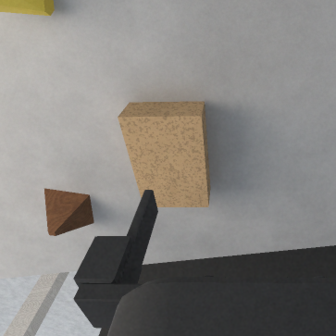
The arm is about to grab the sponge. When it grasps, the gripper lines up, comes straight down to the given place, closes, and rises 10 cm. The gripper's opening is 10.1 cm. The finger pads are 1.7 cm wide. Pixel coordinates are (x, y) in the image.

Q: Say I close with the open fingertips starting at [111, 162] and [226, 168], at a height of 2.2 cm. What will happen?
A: It's held firmly, and lifts cleanly.
